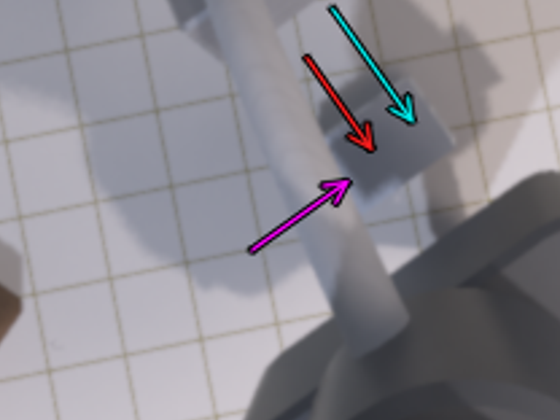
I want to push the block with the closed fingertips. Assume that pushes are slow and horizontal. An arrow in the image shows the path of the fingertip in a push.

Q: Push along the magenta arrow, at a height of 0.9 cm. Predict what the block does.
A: It slides along with almost no turn.
